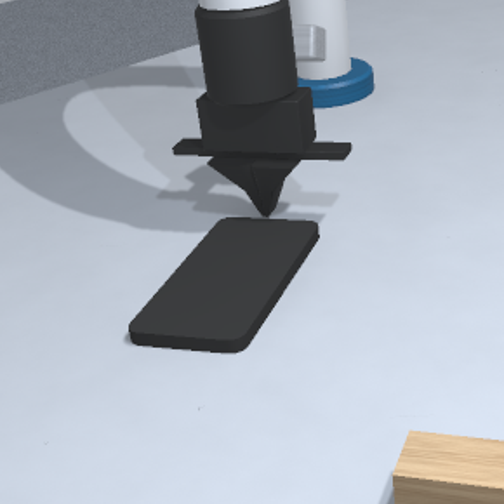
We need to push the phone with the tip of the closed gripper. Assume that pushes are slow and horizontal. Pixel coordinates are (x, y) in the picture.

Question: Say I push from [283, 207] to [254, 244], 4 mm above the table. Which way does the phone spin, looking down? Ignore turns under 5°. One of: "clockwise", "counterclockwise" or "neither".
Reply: neither
